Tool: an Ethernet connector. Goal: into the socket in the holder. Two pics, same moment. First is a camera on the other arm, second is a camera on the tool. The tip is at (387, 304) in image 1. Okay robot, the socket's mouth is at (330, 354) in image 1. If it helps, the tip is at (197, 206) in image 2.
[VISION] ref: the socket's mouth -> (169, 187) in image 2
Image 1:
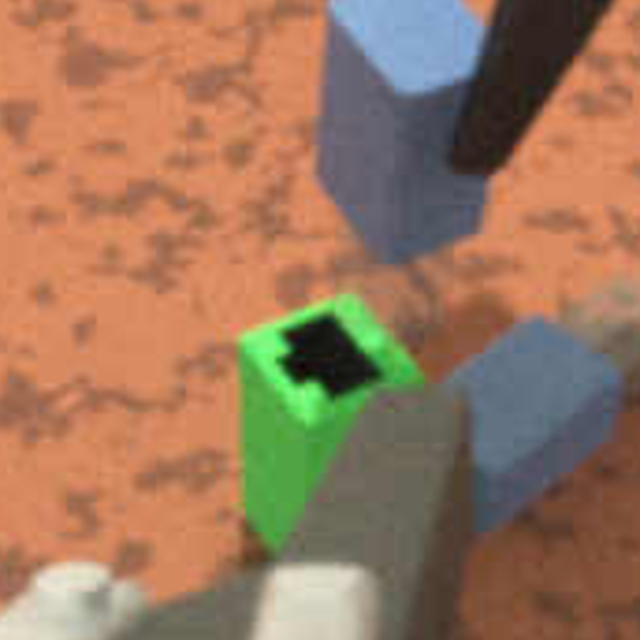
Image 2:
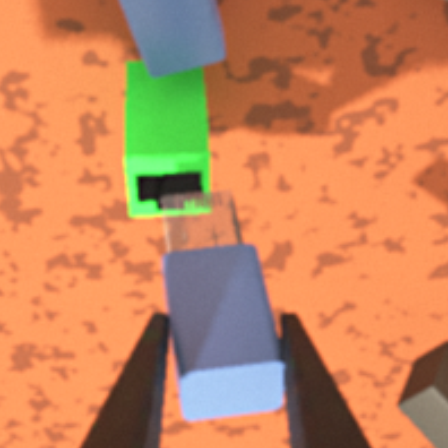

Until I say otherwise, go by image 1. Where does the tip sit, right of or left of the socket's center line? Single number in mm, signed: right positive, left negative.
6
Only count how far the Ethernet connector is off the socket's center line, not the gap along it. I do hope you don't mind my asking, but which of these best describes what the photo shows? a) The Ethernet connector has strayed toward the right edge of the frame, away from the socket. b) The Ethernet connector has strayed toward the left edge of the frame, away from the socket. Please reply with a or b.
a
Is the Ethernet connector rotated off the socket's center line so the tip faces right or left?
left
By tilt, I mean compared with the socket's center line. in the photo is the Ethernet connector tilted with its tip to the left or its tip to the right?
left
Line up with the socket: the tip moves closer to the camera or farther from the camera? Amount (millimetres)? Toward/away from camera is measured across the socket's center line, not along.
2 mm farther
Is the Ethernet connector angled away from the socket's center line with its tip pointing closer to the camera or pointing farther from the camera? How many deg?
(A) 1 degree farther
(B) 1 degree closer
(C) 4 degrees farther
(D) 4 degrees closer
C
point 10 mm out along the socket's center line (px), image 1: (331, 287)
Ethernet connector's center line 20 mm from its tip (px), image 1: (402, 169)
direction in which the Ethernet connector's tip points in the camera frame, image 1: [-0.15, 0.68, 0.72]
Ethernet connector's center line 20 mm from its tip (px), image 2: (214, 295)
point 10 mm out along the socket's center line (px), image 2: (170, 226)
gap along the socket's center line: 10 mm
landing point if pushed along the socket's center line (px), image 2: (194, 168)
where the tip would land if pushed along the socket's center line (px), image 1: (385, 367)
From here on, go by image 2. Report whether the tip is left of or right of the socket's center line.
right
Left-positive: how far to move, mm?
5 mm
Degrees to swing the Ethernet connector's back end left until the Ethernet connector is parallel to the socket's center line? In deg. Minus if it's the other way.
5
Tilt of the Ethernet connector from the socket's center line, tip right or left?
left
